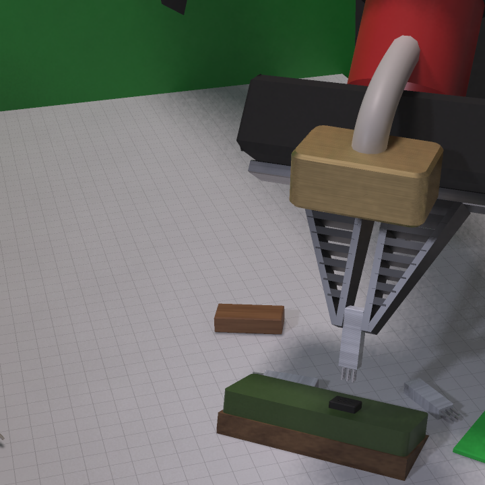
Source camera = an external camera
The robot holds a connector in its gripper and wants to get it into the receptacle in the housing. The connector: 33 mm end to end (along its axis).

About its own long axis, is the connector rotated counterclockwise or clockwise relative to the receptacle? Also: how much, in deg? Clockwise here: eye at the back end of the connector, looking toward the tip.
Hard to tell from this view: probably between 11 deg clockwise and 24 deg counterclockwise. A closer look or another angle would help.

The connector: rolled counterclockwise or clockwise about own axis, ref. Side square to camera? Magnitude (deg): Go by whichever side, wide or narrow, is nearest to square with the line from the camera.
Unclear from this view: somewhere between 46 deg clockwise and 11 deg clockwise. A closer look or another angle would help.

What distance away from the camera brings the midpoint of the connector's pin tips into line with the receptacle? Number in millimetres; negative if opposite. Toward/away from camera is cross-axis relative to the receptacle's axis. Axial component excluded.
0.0

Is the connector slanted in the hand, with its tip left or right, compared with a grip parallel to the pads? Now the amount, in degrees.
0 deg
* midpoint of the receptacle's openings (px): [345, 400]
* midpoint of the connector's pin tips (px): [348, 380]
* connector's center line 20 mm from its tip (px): [353, 336]
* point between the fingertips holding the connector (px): [354, 329]
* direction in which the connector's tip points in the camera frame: [-0.09, 0.98, 0.18]
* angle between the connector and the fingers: 19 deg
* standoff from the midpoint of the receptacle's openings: 9.6 mm
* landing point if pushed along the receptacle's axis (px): [345, 400]
